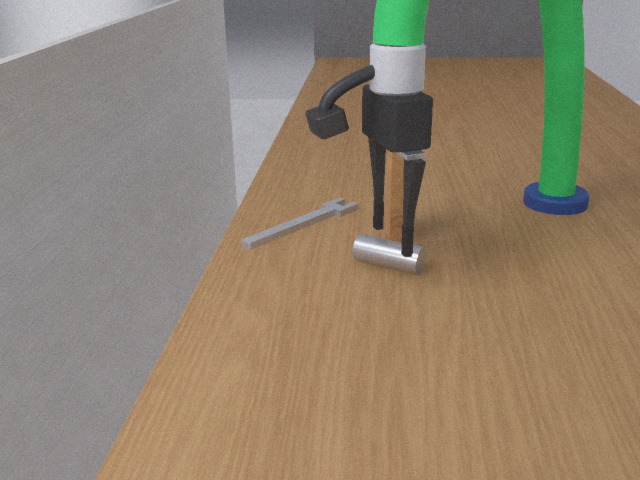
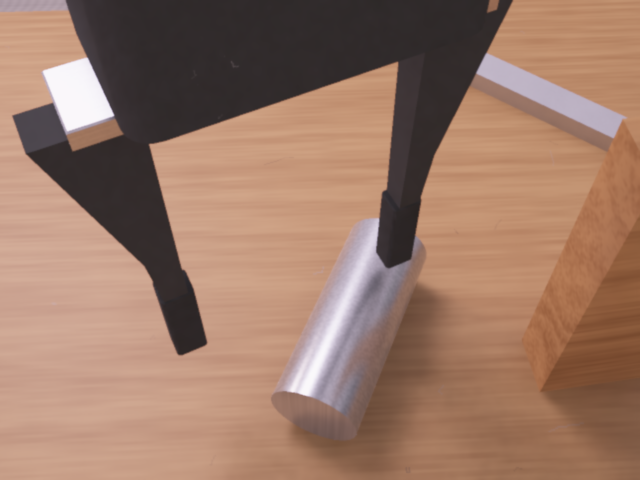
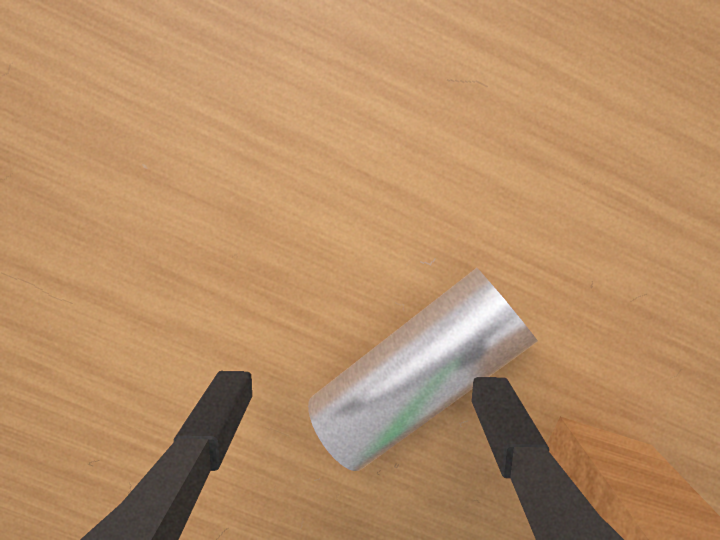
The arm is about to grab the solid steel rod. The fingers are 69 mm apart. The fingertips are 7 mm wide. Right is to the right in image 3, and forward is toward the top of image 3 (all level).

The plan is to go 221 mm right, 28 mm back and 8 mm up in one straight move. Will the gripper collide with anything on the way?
No
